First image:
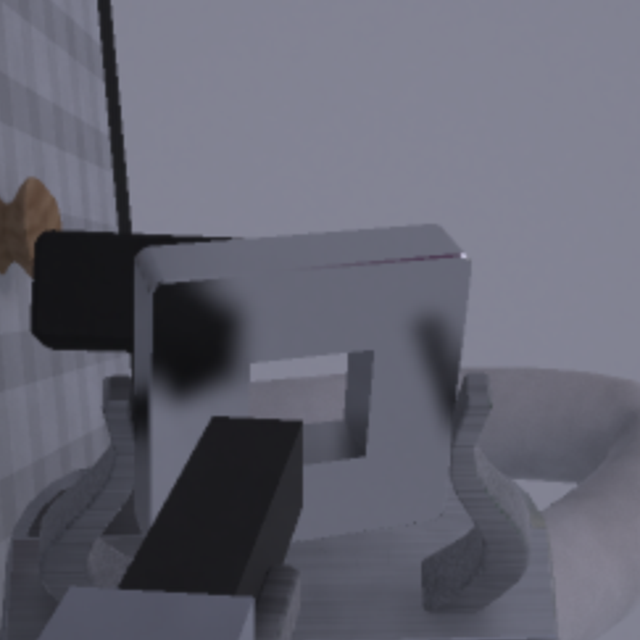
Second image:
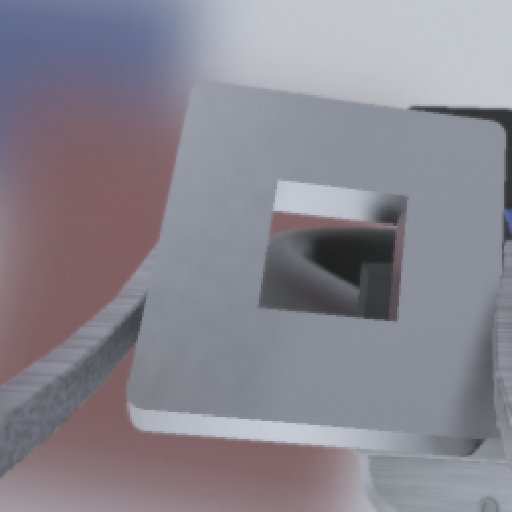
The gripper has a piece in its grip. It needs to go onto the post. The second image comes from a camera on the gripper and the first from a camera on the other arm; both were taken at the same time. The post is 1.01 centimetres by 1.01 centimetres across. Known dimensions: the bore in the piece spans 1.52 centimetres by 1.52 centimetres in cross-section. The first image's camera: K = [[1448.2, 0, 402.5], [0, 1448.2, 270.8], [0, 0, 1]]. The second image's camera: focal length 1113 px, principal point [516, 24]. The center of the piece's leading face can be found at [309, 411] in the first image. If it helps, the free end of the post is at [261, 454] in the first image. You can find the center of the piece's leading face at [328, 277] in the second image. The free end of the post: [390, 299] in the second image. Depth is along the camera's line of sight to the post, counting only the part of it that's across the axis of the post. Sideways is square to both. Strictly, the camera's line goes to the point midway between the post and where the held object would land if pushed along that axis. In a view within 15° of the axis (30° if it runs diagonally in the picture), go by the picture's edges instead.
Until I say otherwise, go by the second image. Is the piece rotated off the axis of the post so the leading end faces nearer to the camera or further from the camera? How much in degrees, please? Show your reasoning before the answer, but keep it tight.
Leading end at [328, 277]
10 mm back along its center line: [337, 245]
If it were straight, that would be at [296, 258]
The difference has a component of 23.9 px nearer to the camera
At about 8.01 px/mm, that's 23.9 / 8.01 = 3.0 mm
Its rear end leans asin(3.0 / 10) = 17° that way, so its leading end points further from the camera
=> 17° further
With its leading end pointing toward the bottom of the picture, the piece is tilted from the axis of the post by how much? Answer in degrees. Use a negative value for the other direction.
20
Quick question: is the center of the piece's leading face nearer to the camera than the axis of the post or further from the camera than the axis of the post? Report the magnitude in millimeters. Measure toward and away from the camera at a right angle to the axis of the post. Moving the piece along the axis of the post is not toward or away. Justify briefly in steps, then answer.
Leading end at [328, 277], post at [390, 299]
Gap along the axis ≈ 12.8 mm
Pushed straight on, it lands at [363, 297]
Its miss has a component of 23.4 px further from the camera
Scale that way ≈ 7.14 px/mm
Offset = 23.4 / 7.14 = 3.3 mm
=> 3.3 mm further
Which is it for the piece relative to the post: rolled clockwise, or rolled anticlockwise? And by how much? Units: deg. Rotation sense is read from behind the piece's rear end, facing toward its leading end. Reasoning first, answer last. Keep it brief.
Across its leading end, its midline runs from [162, 258] to [485, 294]
Matched to the post, that would run from [164, 252] to [484, 300]
So it's rolled about 2° anticlockwise
=> 2° anticlockwise
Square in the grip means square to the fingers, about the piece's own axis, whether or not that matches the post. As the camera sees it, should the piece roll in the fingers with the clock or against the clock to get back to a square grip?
with the clock
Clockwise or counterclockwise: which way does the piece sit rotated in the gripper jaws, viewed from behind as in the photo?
Counterclockwise
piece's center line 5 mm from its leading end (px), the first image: [298, 390]
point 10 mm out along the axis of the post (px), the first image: [276, 419]
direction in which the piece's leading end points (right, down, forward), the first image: [0.34, 0.44, -0.83]
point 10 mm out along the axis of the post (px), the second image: [364, 283]
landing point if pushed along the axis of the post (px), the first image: [293, 455]
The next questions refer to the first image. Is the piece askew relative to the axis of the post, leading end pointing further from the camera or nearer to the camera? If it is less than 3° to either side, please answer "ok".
ok
